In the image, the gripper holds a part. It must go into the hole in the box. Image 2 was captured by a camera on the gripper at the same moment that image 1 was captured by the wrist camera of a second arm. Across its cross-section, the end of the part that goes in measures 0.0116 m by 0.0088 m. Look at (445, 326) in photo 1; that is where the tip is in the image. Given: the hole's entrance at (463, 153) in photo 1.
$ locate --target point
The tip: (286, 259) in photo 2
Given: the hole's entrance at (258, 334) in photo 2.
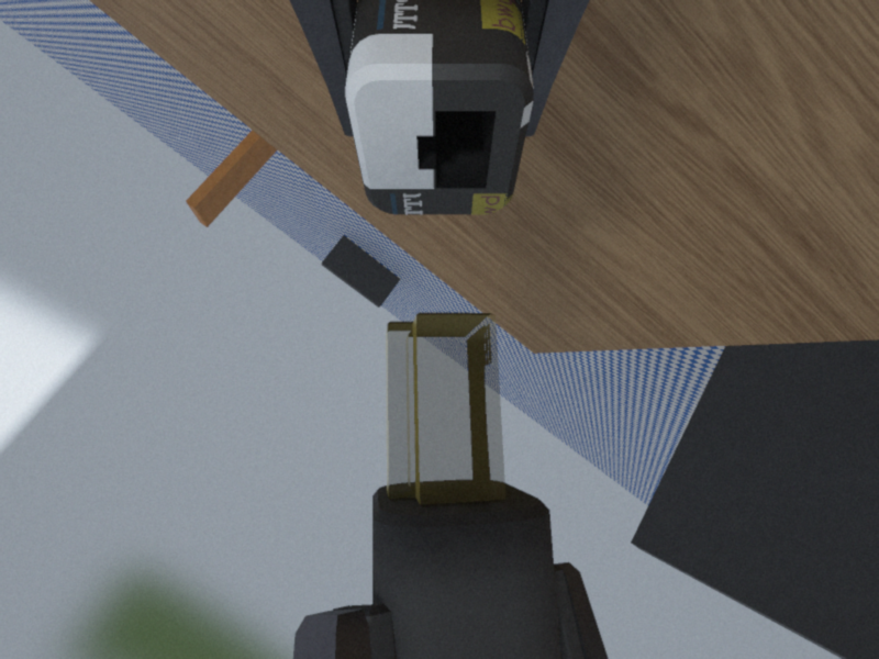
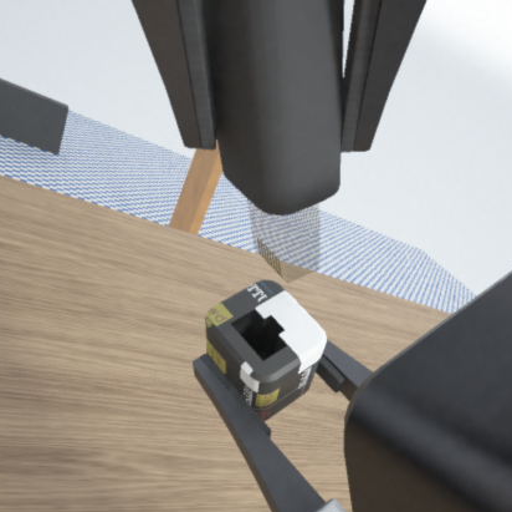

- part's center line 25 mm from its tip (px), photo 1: (454, 619)
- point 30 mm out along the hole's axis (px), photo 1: (470, 385)
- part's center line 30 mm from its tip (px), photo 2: (271, 73)
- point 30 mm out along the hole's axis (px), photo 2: (271, 236)
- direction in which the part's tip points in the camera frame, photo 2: [0.06, 0.62, 0.78]
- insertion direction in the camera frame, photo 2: [-0.12, 0.47, 0.87]
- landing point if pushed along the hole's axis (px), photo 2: (272, 335)
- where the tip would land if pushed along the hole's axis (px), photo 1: (443, 140)
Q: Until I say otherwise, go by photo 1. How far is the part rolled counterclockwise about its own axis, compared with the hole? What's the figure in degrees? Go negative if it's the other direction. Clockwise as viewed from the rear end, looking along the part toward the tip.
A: -8
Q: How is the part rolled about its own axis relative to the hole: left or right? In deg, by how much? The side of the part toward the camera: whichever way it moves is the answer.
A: right, 8°
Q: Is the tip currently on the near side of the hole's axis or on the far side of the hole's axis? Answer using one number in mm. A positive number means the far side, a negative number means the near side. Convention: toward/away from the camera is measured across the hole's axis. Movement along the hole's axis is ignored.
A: -2
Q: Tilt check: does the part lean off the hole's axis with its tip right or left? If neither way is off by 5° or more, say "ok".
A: ok
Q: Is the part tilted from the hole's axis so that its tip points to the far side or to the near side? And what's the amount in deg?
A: near side, 14°
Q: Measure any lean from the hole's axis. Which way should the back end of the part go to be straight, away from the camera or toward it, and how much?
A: Toward the camera, 14 degrees.
